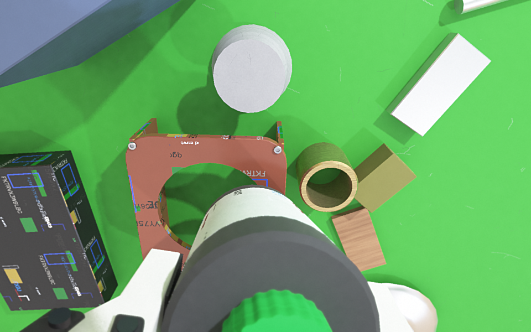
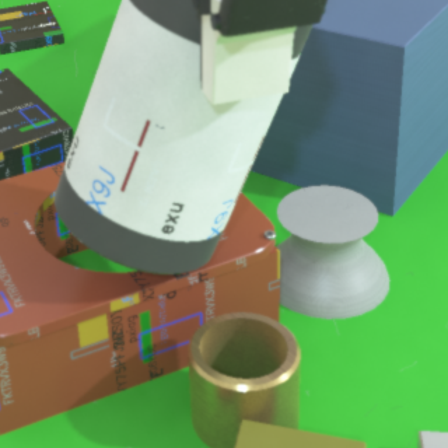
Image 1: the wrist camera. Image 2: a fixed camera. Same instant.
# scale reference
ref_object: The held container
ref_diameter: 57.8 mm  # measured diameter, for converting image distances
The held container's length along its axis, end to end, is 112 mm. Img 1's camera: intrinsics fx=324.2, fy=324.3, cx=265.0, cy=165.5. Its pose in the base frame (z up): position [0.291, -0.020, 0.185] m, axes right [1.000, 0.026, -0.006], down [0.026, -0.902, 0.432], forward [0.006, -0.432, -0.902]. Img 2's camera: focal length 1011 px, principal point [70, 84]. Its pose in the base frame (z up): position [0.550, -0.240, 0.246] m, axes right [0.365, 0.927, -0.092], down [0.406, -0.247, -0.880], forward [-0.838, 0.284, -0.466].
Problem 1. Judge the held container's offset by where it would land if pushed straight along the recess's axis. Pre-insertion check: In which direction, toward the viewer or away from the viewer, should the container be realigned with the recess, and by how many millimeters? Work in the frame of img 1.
Toward the viewer, 2 mm
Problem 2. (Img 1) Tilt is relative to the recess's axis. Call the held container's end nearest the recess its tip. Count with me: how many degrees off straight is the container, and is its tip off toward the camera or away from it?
22 degrees, away from the camera.
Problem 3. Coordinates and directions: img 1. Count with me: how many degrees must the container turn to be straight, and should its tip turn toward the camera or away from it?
22 degrees, toward the camera.
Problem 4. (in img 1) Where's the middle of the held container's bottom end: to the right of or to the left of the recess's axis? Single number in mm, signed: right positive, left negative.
25
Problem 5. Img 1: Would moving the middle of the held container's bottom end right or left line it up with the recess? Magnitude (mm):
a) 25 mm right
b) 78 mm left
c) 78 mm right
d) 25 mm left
d
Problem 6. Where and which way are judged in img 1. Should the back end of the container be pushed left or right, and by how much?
Left, 2°
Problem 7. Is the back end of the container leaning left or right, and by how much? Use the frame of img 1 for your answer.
Right, 2°
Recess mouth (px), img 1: [212, 212]
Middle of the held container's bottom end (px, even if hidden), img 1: [252, 235]
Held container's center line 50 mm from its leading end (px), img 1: [259, 269]
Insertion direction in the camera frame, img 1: [0.01, -0.43, 0.90]
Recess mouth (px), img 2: [120, 216]
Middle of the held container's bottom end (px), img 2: [132, 224]
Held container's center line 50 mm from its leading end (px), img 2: [181, 99]
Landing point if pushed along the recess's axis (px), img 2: [135, 256]
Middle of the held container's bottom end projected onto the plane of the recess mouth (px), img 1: [253, 221]
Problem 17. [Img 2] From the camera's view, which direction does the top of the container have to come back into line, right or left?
Left
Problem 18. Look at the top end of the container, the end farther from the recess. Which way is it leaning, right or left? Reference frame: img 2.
Right
